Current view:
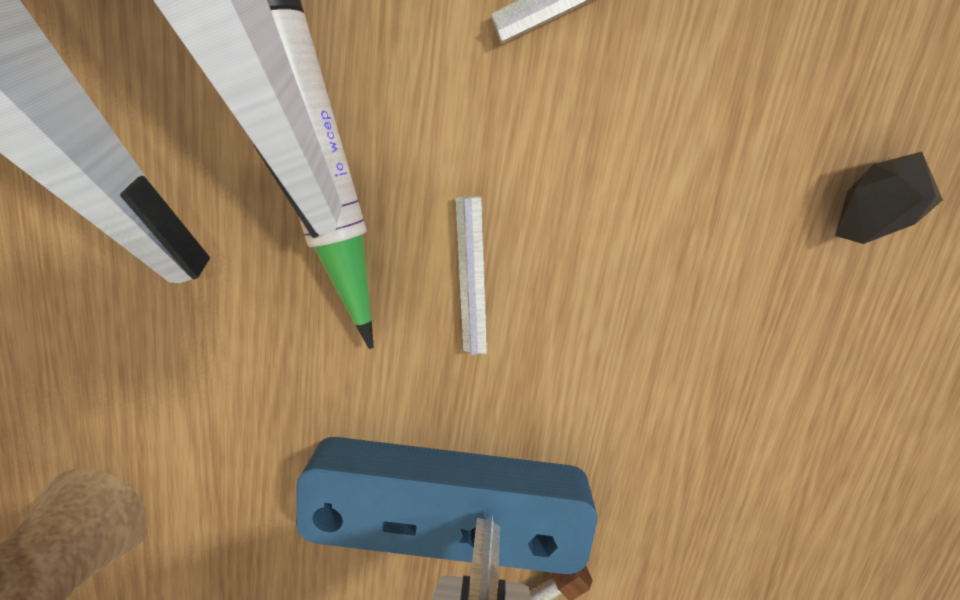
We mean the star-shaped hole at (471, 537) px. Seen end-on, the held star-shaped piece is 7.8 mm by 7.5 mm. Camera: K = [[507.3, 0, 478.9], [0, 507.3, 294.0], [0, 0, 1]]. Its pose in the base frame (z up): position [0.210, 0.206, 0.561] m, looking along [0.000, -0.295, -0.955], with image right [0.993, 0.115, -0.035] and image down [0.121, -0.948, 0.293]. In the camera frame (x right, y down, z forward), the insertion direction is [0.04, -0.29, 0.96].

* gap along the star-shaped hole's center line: 3.7 mm
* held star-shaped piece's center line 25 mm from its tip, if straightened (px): (485, 593)

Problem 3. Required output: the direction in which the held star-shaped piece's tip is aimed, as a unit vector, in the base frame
[0.04, 0.00, -1.00]

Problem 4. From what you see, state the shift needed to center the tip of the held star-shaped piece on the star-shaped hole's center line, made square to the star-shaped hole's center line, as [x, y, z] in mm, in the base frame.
[-4.3, -9.0, 0.0]

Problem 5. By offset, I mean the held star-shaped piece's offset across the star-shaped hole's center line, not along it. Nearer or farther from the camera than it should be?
nearer

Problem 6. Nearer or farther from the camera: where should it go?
farther
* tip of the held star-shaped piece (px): (487, 524)
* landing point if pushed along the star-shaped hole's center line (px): (487, 516)

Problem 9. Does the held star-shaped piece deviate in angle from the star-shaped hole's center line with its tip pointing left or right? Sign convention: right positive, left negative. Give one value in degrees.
2
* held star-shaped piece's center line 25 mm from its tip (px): (481, 592)
